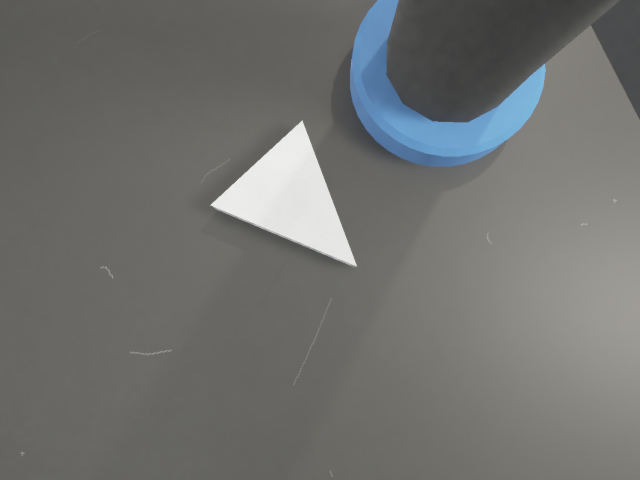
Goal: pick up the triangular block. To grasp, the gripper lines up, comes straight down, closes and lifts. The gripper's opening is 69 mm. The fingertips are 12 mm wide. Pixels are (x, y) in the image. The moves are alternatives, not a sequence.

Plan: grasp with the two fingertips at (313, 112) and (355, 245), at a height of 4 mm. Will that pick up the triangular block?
No.

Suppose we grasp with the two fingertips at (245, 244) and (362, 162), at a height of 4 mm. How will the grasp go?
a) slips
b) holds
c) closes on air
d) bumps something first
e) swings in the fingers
b

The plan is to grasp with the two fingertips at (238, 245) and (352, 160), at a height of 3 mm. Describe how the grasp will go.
It's held firmly, and lifts cleanly.
